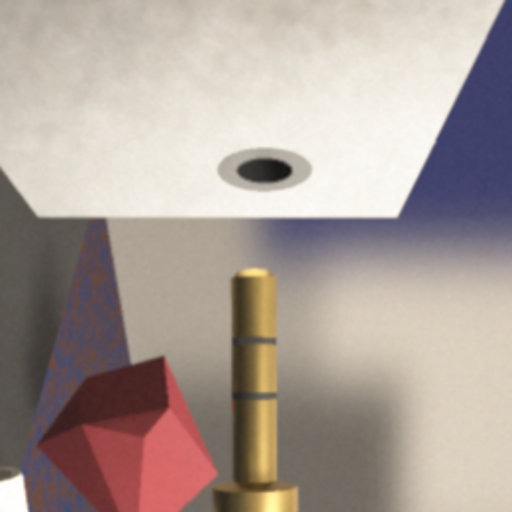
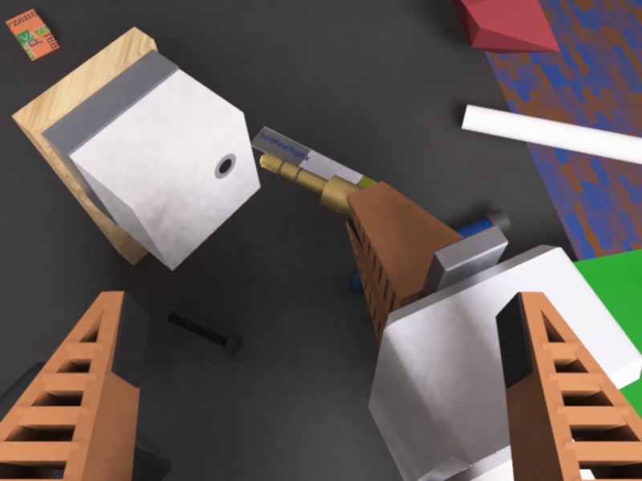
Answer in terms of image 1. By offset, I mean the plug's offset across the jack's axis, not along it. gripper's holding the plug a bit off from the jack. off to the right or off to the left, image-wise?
to the left

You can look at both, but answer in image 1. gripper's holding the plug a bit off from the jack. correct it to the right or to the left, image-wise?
to the right

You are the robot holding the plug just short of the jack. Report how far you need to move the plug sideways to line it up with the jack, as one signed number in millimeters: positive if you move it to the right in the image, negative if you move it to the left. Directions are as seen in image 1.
+1 mm

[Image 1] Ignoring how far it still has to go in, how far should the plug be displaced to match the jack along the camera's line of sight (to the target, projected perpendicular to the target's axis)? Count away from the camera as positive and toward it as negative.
-13 mm

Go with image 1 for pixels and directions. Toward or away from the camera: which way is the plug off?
Away from the camera

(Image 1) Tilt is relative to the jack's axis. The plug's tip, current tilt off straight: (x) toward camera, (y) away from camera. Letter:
x
